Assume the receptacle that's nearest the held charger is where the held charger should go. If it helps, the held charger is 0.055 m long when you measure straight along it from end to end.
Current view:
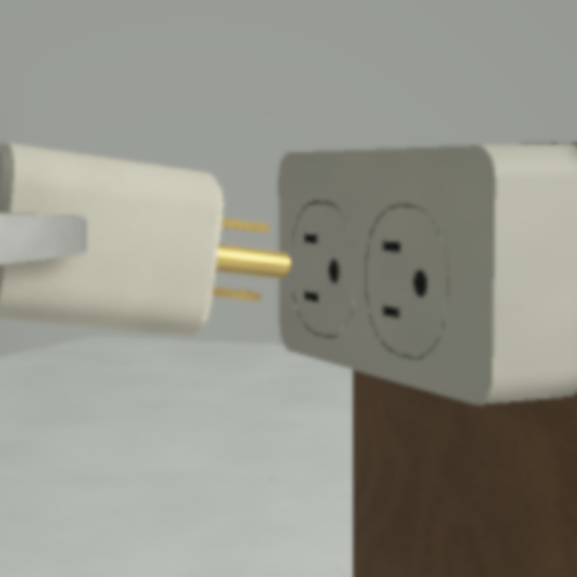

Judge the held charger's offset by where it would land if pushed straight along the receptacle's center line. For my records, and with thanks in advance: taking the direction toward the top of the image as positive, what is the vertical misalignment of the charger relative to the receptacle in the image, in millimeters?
+4.5 mm
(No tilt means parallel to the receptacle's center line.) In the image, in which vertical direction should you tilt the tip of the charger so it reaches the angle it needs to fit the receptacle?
Up
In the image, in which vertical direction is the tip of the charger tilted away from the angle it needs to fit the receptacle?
Down
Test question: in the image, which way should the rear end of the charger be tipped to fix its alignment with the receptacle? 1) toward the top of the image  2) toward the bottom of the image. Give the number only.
2
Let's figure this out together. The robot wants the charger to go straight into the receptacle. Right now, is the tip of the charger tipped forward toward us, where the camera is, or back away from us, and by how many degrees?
Back away from us, 3 degrees.
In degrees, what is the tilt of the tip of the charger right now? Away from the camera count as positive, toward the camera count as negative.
+3°
